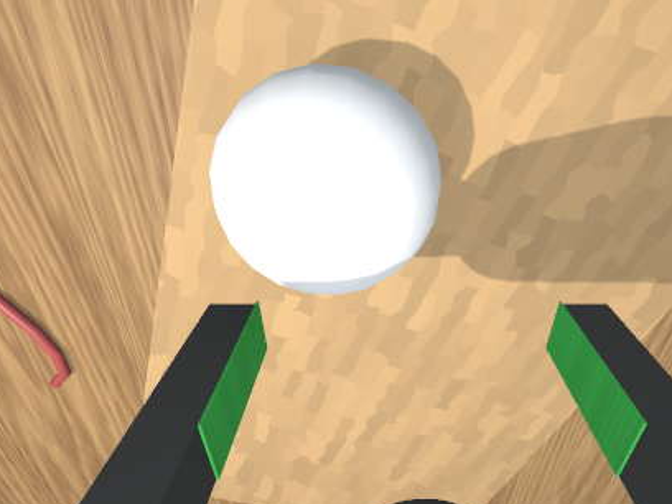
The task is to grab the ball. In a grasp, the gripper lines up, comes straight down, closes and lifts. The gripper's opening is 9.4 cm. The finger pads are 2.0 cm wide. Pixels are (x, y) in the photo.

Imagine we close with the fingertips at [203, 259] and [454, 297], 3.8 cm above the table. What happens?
It slips out as the fingers close.
